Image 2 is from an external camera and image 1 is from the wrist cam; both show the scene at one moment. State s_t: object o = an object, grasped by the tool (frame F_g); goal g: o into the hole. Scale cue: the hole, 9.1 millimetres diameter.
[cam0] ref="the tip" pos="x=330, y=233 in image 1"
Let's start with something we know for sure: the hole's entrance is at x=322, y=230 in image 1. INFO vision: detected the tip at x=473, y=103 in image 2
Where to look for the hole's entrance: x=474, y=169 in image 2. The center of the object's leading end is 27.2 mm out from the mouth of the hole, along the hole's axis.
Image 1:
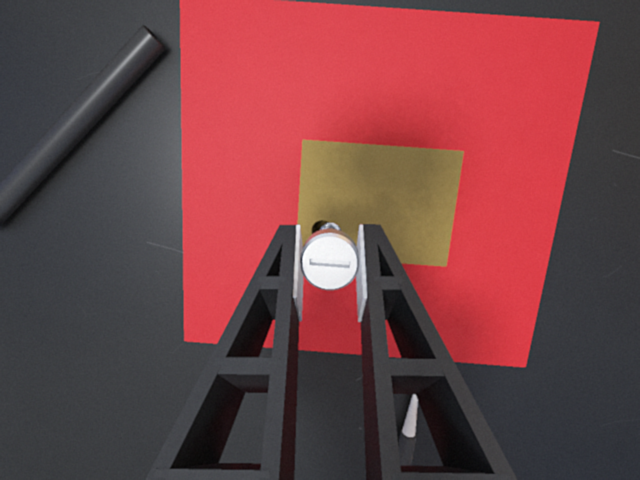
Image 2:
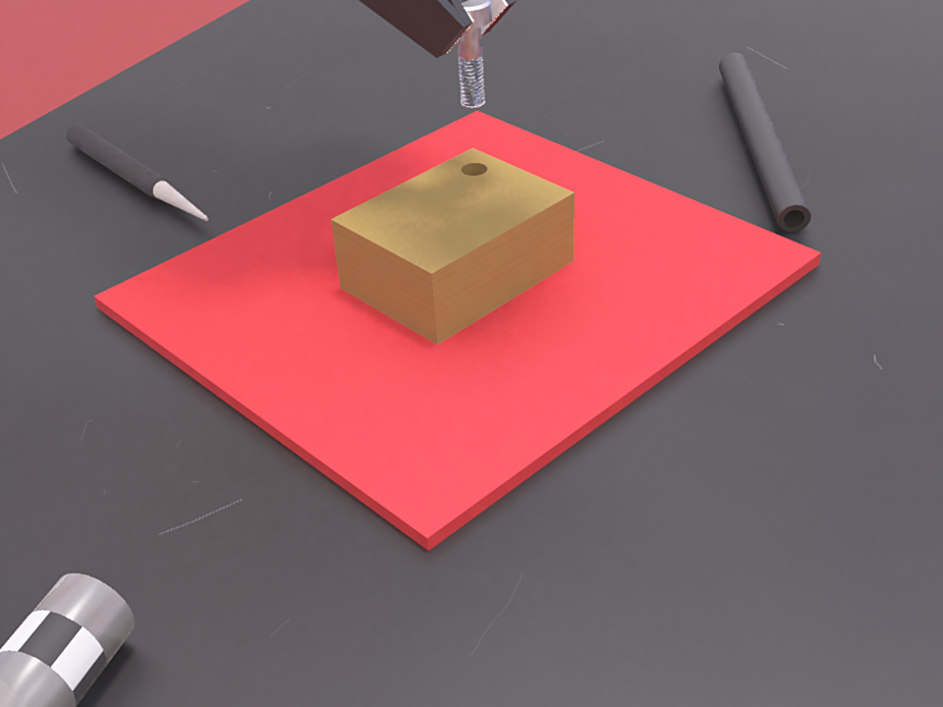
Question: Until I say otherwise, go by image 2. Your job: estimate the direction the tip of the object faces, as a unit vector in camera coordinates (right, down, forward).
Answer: [0.05, 0.80, 0.59]
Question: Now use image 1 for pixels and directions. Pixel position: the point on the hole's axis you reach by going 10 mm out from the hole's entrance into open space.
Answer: x=321, y=235
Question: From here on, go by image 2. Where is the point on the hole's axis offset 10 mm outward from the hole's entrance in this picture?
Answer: x=473, y=143
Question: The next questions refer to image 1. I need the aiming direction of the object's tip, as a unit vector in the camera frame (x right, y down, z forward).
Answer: [0.04, -0.23, 0.97]
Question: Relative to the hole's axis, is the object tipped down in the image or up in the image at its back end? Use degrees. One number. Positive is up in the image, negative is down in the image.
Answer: -1.1
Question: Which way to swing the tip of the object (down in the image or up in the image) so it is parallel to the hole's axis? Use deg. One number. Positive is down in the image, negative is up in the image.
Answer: +1.1
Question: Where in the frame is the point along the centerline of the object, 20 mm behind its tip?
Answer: x=330, y=248
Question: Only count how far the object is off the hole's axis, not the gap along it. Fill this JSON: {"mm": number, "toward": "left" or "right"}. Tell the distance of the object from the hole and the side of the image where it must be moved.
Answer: {"mm": 3.5, "toward": "left"}
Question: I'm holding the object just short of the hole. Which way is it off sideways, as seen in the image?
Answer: Right.
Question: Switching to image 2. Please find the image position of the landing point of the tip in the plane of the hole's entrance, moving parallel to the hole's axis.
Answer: x=476, y=176
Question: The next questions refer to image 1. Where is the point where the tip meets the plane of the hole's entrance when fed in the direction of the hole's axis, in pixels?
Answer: x=330, y=221
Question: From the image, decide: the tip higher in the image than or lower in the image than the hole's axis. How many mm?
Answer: 4.2 mm higher
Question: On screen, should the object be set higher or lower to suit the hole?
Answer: lower
